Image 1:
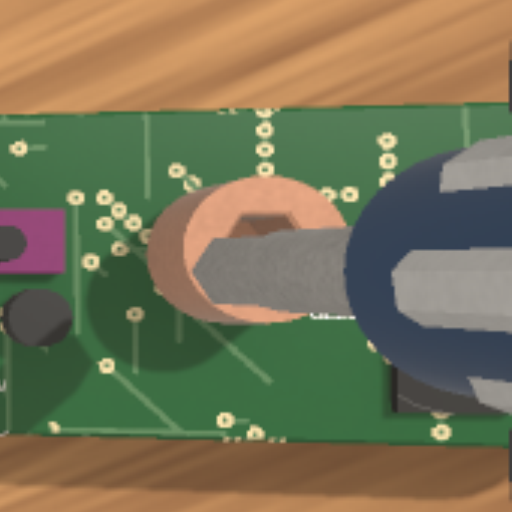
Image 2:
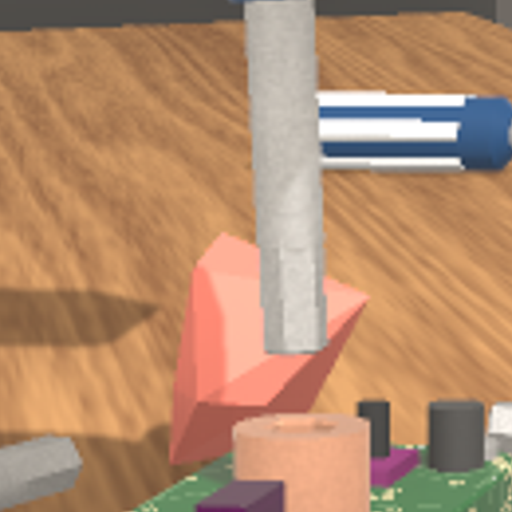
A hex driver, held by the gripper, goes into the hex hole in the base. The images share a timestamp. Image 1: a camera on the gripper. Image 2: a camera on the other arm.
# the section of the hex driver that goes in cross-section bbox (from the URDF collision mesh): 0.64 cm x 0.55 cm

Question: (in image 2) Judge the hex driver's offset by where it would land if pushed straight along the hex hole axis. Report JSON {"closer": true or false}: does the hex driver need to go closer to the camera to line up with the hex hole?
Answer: {"closer": true}
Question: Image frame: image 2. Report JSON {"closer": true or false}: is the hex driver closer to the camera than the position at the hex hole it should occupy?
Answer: {"closer": false}
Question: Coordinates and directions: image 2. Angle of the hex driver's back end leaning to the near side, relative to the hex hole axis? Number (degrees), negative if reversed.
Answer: -1
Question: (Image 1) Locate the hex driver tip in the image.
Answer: [231, 271]
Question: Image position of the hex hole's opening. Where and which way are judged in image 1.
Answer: [266, 249]
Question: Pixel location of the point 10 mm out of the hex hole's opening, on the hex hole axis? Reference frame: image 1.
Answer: [323, 242]
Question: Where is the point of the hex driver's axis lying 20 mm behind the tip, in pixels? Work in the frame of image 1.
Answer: [355, 271]
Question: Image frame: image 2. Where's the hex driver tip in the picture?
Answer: [295, 351]
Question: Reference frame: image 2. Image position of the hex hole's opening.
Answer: [301, 425]
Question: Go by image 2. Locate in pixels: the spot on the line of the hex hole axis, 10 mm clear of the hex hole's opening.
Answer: [300, 318]
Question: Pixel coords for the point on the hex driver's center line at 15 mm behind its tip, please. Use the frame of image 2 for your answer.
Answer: [288, 189]
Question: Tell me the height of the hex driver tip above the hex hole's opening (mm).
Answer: 6
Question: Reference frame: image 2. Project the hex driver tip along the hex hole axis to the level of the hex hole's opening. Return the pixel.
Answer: [296, 414]
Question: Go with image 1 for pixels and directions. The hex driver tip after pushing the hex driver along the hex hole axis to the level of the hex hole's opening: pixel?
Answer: [201, 273]
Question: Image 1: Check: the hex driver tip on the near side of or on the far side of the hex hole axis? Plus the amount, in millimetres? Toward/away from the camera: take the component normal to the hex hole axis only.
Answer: 5 mm to the near side
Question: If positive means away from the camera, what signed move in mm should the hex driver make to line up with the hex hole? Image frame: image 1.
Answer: +5 mm
